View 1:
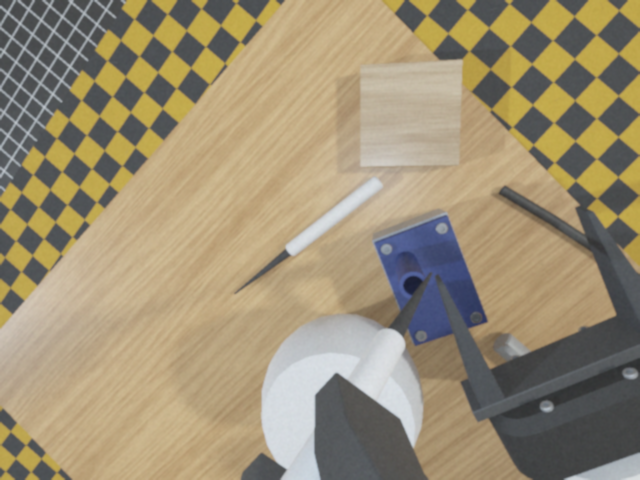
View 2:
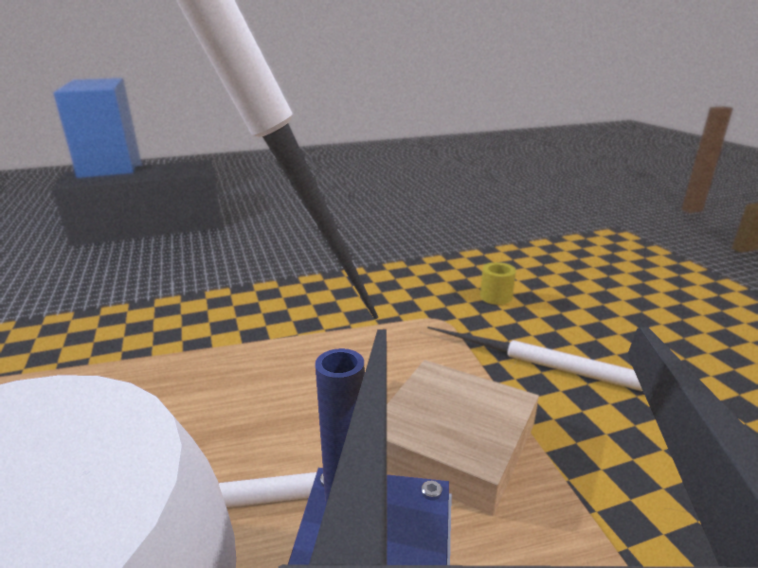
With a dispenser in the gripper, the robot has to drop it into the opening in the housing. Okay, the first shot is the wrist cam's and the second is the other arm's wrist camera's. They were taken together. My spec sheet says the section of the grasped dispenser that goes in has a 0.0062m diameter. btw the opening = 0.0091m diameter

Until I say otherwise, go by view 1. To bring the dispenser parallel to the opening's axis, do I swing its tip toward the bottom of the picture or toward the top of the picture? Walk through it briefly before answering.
Tip at [431, 273]
50 mm back along its center line: [392, 338]
If it were straight, that would be at [450, 308]
The difference has a component of 36.4 px toward the bottom of the picture
At about 3.12 px/mm, that's 36.4 / 3.12 = 11.7 mm
Its tail end leans asin(11.7 / 50) = 14° that way, so its tip points toward the top of the picture
=> Down
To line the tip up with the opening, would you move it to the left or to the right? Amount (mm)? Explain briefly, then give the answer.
Tip at [431, 273], opening at [413, 285]
Gap along the axis ≈ 10.7 mm
Pushed straight in, it lands at [428, 267]
Its miss has a component of 14.1 px to the right
Scale that way ≈ 2.32 px/mm
Offset = 14.1 / 2.32 = 6.1 mm
=> Left, 6.1 mm
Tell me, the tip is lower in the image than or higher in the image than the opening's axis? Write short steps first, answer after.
Tip at [431, 273], opening at [413, 285]
Gap along the axis ≈ 10.7 mm
Pushed straight in, it lands at [428, 267]
Its miss has a component of 18.2 px toward the top of the picture
Scale that way ≈ 2.21 px/mm
Offset = 18.2 / 2.21 = 8.2 mm
=> Higher
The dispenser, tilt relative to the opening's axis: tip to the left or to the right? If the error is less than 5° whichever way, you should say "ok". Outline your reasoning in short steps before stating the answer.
Tip at [431, 273]
50 mm back along its center line: [392, 338]
If it were straight, that would be at [450, 308]
The difference has a component of 55.5 px to the left
At about 3.32 px/mm, that's 55.5 / 3.32 = 16.7 mm
Its tail end leans asin(16.7 / 50) = 20° that way, so its tip points to the right
=> Right
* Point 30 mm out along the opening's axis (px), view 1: [419, 305]
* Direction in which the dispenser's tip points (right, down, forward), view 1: [0.46, -0.35, 0.82]
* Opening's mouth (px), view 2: [339, 362]
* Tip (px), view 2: [376, 317]
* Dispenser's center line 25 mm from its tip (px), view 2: [331, 234]
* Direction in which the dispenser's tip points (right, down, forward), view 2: [0.41, 0.79, 0.45]
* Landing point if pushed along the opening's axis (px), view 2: [376, 353]
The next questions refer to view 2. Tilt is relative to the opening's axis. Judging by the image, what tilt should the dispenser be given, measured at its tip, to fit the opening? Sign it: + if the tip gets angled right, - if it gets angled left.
-24°
